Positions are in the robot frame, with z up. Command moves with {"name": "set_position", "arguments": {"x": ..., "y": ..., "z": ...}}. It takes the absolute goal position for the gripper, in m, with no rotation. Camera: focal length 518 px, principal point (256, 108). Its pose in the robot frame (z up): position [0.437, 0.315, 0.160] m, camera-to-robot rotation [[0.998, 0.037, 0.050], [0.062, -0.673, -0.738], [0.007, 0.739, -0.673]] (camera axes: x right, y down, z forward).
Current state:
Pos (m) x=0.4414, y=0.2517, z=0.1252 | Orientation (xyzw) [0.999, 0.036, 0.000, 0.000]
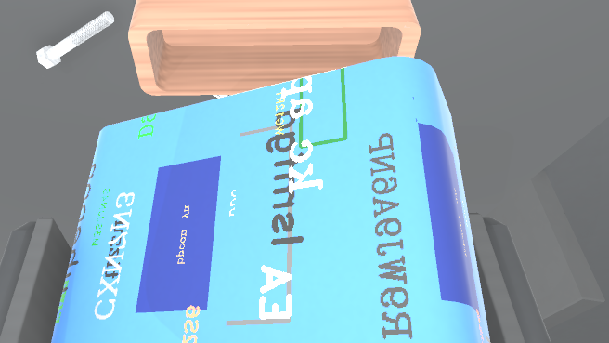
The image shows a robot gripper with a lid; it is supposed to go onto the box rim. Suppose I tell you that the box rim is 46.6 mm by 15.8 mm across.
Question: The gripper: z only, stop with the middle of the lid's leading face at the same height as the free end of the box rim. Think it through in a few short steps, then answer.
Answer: Now at x=0.4414, y=0.2517, z=0.1252
Move by x=0.0000, y=0.0000, z=-0.0132
x: 0.4414 + 0.0000 = 0.4414
y: 0.2517 + 0.0000 = 0.2517
z: 0.1252 - 0.0132 = 0.1120
=> {"name": "set_position", "arguments": {"x": 0.4414, "y": 0.2517, "z": 0.1120}}
